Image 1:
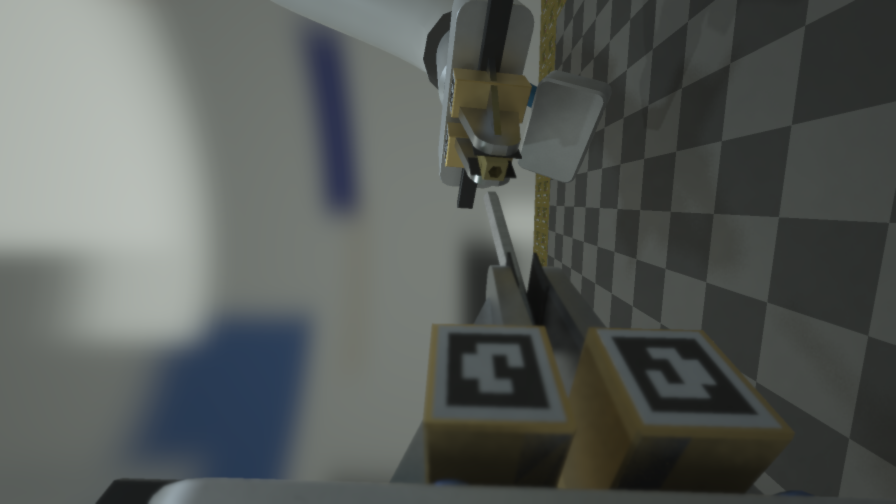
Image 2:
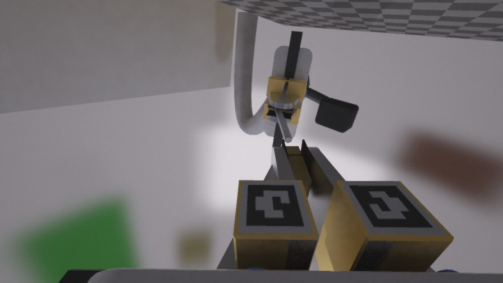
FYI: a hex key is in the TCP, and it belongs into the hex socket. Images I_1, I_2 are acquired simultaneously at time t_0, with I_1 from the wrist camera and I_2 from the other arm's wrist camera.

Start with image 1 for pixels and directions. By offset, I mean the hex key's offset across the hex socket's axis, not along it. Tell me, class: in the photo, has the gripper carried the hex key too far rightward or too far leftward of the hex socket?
It has carried it too far leftward.
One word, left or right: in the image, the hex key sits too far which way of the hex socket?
left
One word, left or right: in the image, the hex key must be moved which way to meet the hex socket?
right
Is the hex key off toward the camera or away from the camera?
toward the camera
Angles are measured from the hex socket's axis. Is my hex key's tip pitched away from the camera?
No.
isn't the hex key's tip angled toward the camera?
yes
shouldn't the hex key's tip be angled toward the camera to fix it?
no
